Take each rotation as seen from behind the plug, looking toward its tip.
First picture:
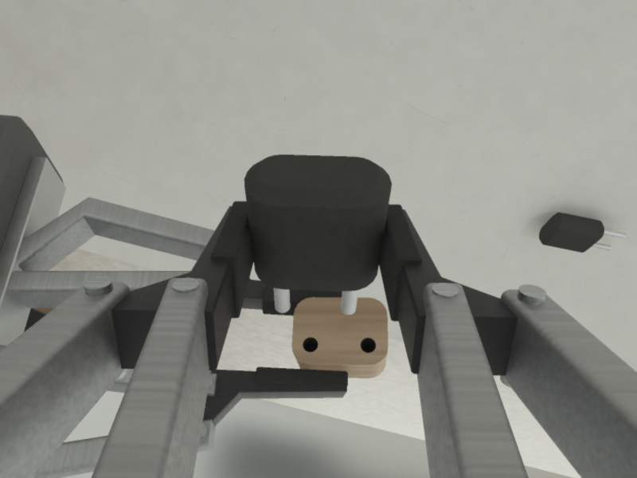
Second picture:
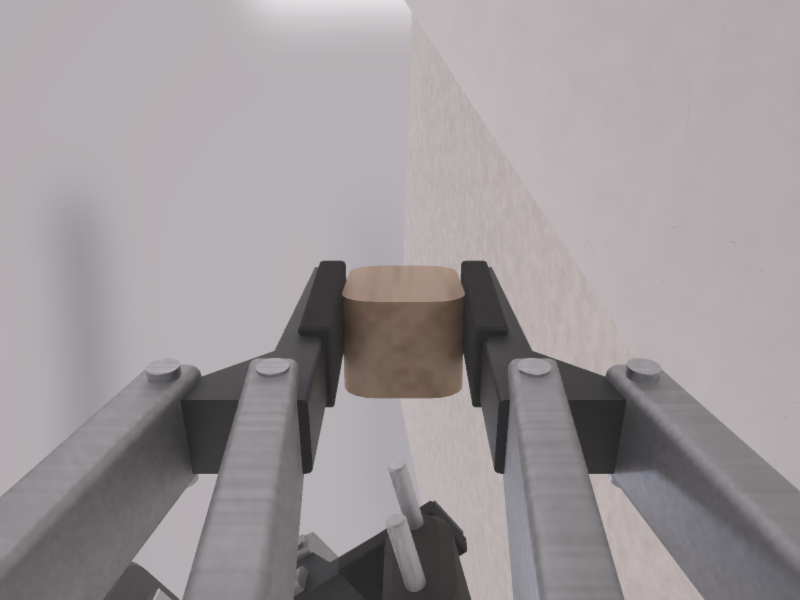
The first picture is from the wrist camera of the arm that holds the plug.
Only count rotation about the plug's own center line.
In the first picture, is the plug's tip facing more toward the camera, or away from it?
away
